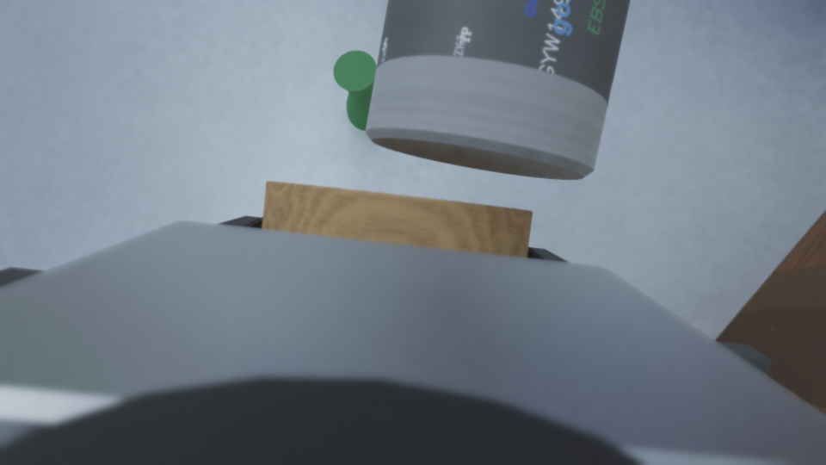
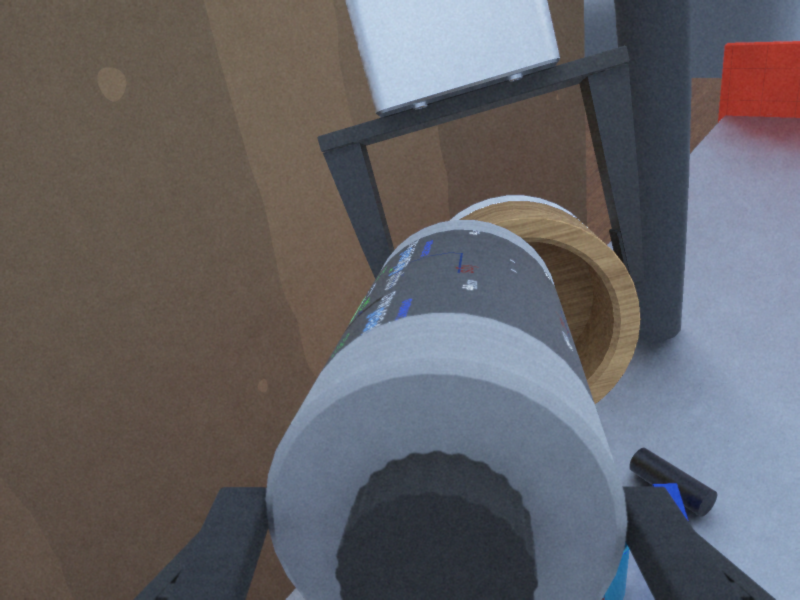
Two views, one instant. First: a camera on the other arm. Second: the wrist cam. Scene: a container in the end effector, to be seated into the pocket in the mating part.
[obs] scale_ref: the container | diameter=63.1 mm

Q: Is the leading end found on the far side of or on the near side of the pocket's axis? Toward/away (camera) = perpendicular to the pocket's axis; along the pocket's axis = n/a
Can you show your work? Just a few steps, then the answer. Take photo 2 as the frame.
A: Photo 2: leading end at (463, 309), pocket at (526, 328)
Photo 1: leading end at (474, 160), pocket at (400, 196)
Let g be the gap along the axis, d the offset away from photo 2's camera, and s the offset to the right in photo 2
s ≈ -19.5 mm
In photo 2 it looks -13.7 mm out along the axis: 0.36 g + 0.93 d + 0.1 s = -13.7
In photo 1 it looks 12.3 mm out along the axis: 1.0 g - 0.01 d = 12.3
Solving: g = 12.1 mm, d = -17.3 mm
Answer: near side
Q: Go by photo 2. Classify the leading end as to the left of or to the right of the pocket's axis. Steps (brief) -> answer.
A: Leading end at (463, 309), pocket at (526, 328)
Gap along the axis ≈ 12.1 mm
Pushed straight in, it lands at (462, 298)
Its miss has a component of 54.0 px left
Scale that way ≈ 2.77 px/mm
Offset = 54.0 / 2.77 = 19.5 mm
Answer: left
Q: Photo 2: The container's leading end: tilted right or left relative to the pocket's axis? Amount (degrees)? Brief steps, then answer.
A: Leading end at (463, 309)
50 mm back along its center line: (457, 365)
If it were straight, that would be at (470, 365)
The difference has a component of 12.6 px left
At about 3.64 px/mm, that's 12.6 / 3.64 = 3.5 mm
Its rear end leans asin(3.5 / 50) = 4° that way, so its leading end points right
Answer: right, 4 deg
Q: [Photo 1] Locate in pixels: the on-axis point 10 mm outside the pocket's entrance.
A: (404, 164)
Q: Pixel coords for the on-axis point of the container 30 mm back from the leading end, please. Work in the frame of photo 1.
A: (495, 52)
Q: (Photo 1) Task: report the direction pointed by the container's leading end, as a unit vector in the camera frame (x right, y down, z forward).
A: [-0.18, 0.98, 0.08]
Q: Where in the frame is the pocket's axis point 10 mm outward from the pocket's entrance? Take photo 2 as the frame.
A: (529, 338)
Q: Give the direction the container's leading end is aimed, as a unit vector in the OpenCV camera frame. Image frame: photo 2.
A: [0.12, -0.32, 0.94]
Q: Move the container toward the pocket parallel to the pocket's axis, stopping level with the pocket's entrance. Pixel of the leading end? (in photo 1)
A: (469, 203)
